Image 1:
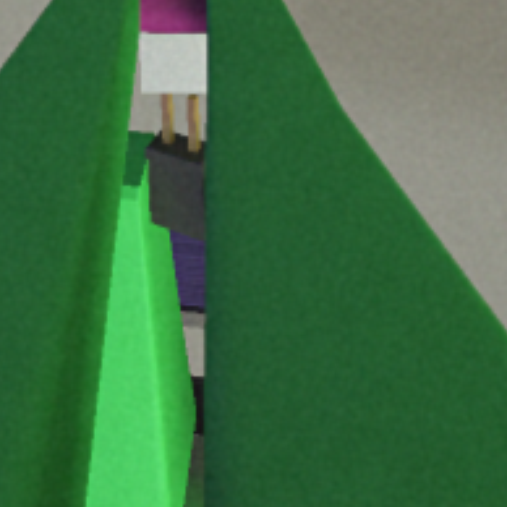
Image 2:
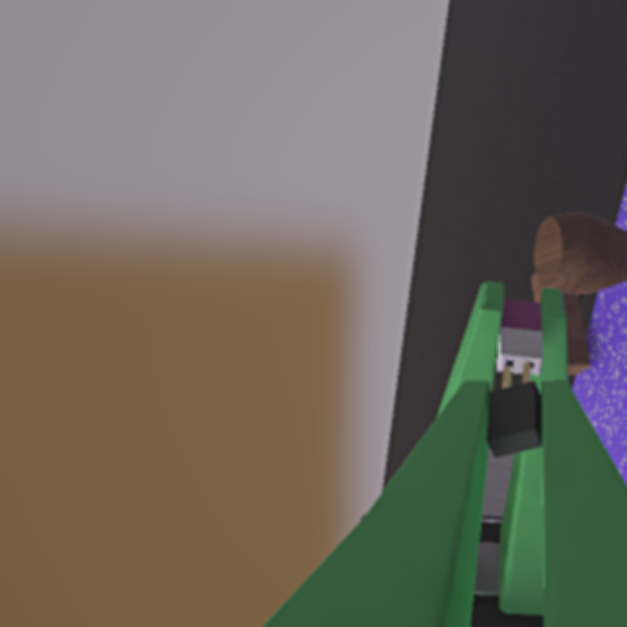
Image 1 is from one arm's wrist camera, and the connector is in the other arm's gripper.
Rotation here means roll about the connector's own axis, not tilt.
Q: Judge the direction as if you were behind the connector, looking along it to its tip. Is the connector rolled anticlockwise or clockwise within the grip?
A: anticlockwise
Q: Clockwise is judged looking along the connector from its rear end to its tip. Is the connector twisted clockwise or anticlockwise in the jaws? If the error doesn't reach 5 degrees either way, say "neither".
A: anticlockwise
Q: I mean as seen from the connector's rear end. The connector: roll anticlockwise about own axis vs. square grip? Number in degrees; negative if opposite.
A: 17
